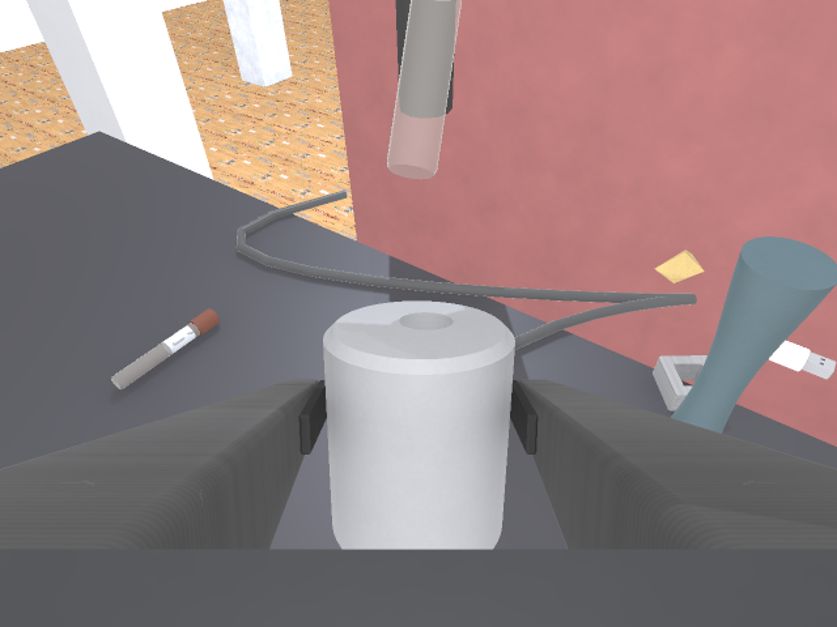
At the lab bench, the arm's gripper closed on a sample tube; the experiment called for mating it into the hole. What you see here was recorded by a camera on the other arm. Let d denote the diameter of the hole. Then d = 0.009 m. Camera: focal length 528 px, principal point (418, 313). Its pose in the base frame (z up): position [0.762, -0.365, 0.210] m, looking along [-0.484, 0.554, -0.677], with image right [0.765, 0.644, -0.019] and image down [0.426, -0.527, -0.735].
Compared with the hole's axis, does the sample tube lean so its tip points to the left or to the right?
Left
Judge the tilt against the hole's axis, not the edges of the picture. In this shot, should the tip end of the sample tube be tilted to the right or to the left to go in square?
It should be tilted to the right.
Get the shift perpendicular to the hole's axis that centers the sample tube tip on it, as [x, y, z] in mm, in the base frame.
[3.9, -0.5, 1.2]
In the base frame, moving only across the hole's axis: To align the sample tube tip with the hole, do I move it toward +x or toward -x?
+x
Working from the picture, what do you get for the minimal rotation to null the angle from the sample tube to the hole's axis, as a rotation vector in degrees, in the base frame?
[20, 7, 3]
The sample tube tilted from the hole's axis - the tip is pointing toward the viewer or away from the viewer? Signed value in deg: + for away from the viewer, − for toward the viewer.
-19
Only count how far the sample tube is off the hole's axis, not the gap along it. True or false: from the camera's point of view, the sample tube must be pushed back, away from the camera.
False
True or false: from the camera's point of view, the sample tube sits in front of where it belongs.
False
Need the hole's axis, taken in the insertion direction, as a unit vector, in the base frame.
[0.25, -0.33, -0.91]
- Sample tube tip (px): (411, 172)
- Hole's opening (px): (426, 320)
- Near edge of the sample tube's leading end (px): (411, 165)
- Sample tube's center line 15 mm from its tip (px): (424, 79)
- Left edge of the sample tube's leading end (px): (388, 168)
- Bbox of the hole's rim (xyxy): [399, 312, 453, 330]
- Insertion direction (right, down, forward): [-0.01, 0.95, 0.31]
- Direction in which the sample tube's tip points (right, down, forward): [-0.14, 0.99, -0.02]
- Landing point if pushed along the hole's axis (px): (410, 314)
